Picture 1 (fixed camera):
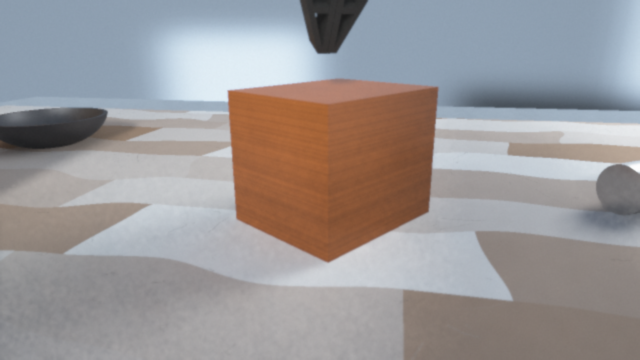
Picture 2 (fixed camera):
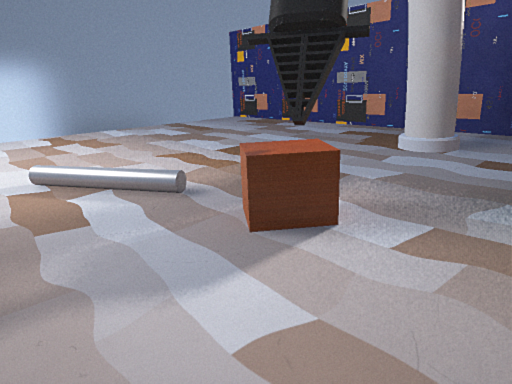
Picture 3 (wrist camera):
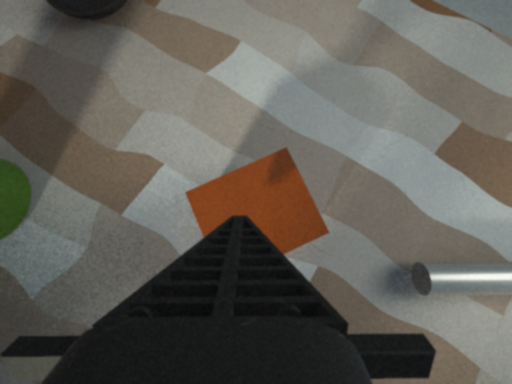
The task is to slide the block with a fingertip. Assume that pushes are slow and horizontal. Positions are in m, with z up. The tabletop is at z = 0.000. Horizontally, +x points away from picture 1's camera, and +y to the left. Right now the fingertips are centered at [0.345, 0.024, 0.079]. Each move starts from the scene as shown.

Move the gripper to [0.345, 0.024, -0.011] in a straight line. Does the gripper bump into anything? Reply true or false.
true

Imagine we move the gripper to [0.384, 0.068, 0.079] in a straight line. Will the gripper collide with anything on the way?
No

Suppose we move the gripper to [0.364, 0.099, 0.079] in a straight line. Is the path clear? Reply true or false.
true

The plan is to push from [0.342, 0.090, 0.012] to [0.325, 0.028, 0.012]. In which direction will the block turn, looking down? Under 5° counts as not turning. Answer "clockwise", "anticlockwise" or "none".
anticlockwise

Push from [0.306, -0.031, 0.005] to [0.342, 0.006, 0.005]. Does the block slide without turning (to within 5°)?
Yes

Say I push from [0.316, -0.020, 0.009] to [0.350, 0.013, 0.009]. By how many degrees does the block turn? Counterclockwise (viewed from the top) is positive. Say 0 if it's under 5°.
0

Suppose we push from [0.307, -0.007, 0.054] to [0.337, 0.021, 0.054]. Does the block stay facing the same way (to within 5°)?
No

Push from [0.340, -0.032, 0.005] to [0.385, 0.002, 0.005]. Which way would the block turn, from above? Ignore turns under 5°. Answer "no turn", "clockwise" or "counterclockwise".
counterclockwise

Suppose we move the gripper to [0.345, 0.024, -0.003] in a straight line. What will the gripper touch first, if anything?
The block

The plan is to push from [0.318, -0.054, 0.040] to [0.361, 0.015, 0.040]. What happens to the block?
It slides, and turns counterclockwise by about 10° (seen from above).

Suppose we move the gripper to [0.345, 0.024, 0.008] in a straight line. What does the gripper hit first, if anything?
The block
